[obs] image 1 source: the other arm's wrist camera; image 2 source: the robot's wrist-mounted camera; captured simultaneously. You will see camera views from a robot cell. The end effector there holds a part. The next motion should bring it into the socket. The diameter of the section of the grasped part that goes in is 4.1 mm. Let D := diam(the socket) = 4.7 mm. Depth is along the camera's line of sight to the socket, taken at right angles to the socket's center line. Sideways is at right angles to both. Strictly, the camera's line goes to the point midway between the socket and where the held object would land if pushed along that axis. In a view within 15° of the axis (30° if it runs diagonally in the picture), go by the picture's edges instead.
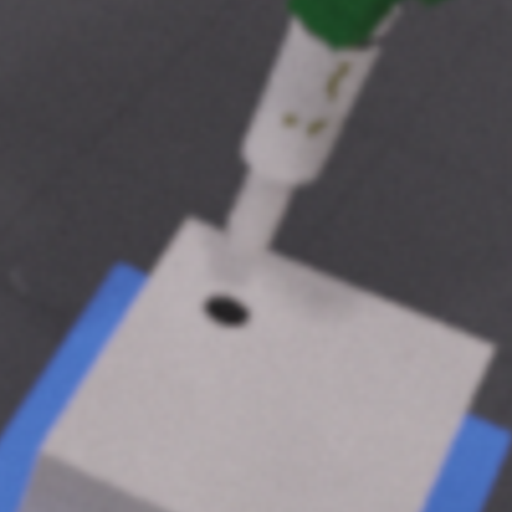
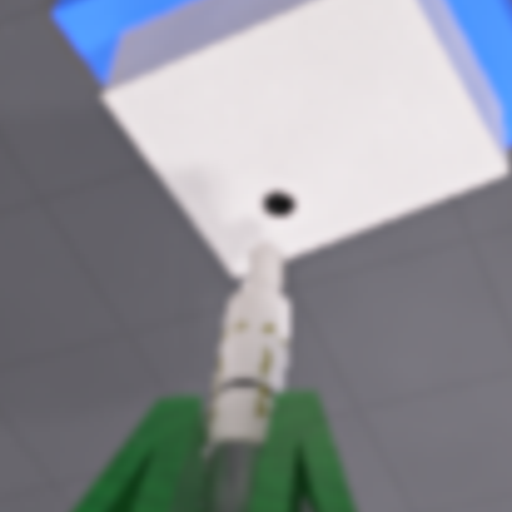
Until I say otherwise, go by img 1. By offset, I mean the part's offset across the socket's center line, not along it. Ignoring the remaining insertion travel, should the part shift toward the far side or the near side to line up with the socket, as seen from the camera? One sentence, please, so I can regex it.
It should shift toward the near side.
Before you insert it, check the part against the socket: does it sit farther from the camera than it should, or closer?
Farther
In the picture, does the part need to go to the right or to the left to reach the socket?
It needs to go to the right.
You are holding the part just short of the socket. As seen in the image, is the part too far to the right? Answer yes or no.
No
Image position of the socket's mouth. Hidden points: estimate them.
(226, 311)
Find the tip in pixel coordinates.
(242, 247)
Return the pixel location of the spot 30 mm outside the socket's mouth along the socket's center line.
(333, 61)
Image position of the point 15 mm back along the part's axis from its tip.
(296, 123)
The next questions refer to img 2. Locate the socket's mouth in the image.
(278, 204)
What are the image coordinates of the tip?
(266, 249)
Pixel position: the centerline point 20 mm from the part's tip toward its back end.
(251, 364)
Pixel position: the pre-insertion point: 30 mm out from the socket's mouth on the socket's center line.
(261, 377)
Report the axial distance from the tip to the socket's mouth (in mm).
6.4
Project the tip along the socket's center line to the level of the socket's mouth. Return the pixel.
(270, 216)
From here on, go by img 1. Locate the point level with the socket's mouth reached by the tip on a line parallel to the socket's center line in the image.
(221, 295)
